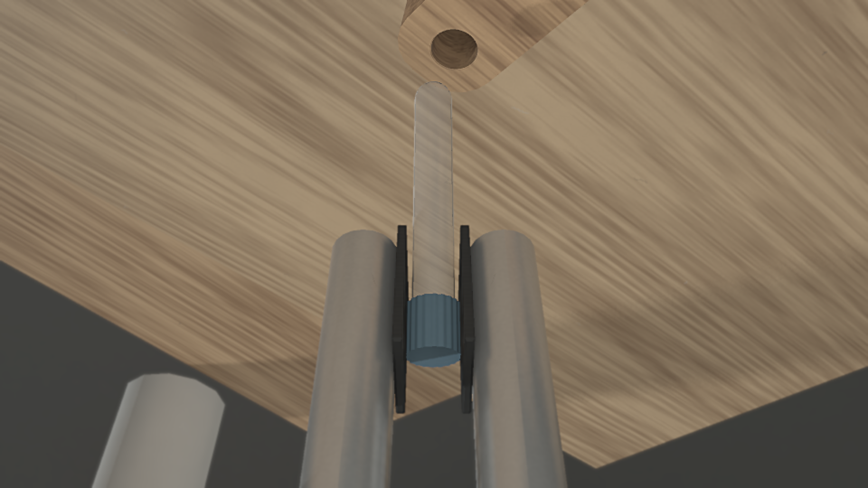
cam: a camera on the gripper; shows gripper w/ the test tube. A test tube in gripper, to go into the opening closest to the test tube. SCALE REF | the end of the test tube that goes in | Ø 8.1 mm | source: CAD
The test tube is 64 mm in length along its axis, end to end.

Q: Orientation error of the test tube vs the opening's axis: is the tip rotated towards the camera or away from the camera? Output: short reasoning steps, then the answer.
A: If it were straight, the test tube would be seen about 38° from end-on
It's seen about 49° from end-on
Its back end leans 49 - 38 = 11° away from the camera, so its tip points towards the camera
Answer: Towards
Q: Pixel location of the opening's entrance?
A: (454, 50)
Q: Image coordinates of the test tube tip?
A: (433, 86)
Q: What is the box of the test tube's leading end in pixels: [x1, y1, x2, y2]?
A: [424, 80, 441, 91]
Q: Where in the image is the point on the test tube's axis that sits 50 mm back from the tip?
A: (433, 288)
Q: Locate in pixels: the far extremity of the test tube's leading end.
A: (432, 91)
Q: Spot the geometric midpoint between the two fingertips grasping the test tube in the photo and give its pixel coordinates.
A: (433, 262)
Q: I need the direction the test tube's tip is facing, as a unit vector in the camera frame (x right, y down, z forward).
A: [0.00, -0.86, 0.50]
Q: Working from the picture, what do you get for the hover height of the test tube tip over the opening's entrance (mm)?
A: 15.1 mm
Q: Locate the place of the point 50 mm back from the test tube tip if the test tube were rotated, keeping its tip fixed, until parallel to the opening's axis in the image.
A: (401, 257)
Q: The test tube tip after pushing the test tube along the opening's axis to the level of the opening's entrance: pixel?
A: (440, 46)
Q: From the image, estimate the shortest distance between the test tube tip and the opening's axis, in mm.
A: 3.3 mm
